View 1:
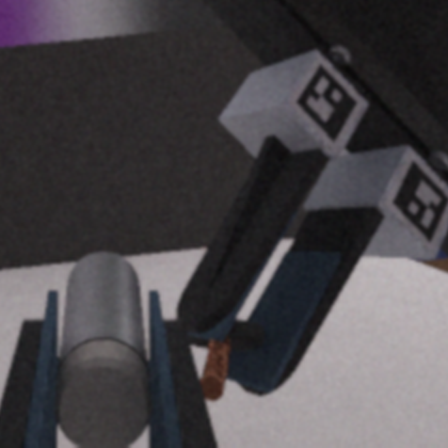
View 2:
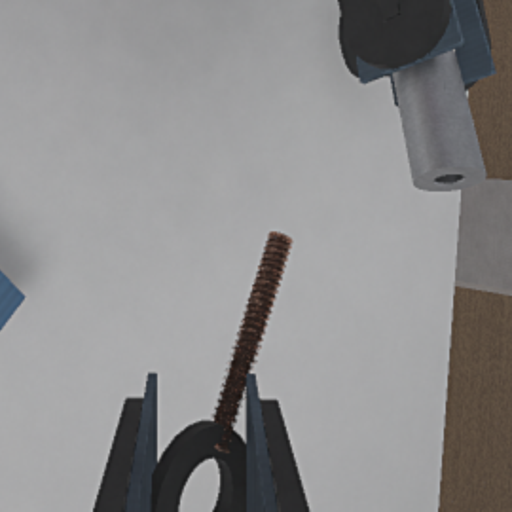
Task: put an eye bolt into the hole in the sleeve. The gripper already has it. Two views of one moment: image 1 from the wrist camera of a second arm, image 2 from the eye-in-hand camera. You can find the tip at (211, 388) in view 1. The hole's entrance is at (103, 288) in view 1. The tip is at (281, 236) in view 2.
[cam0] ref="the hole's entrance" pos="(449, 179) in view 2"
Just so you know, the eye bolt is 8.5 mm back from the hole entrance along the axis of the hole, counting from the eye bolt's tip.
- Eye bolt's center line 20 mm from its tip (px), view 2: (238, 375)
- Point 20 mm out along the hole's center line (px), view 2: (479, 317)
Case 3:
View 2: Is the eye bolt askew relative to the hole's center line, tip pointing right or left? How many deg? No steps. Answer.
20.6 deg right
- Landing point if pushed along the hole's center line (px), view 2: (277, 182)
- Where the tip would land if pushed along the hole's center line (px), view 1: (220, 425)
